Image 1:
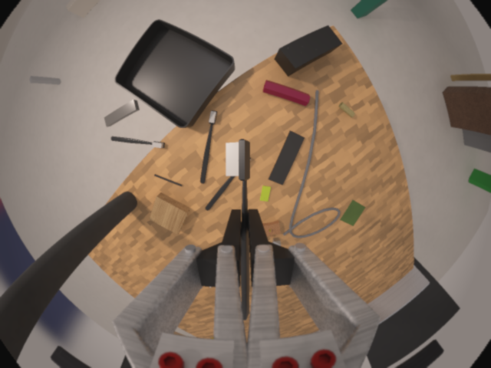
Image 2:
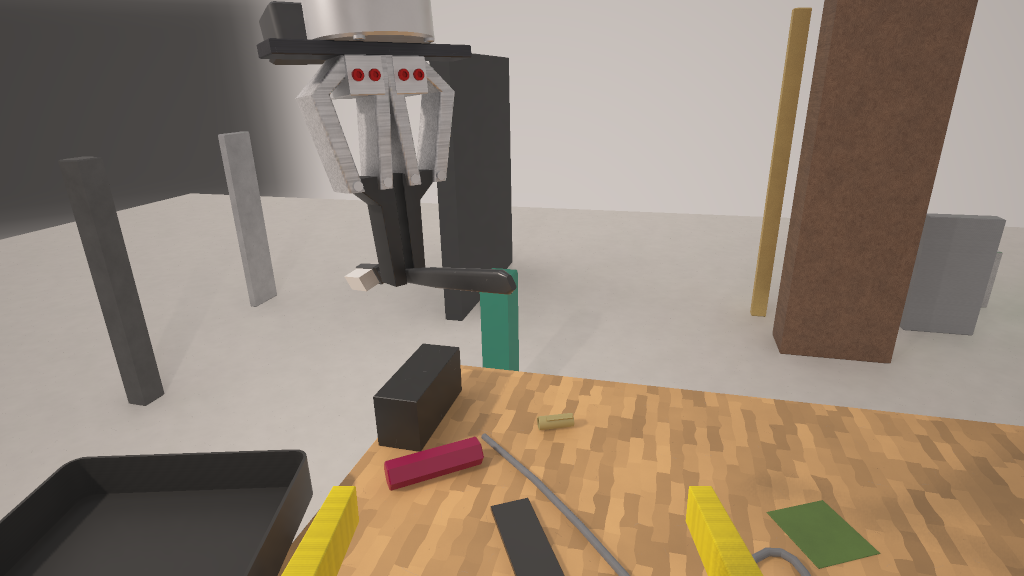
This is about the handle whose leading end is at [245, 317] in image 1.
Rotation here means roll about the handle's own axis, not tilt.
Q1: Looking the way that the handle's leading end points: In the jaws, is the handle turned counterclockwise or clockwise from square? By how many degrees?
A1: 19 degrees clockwise
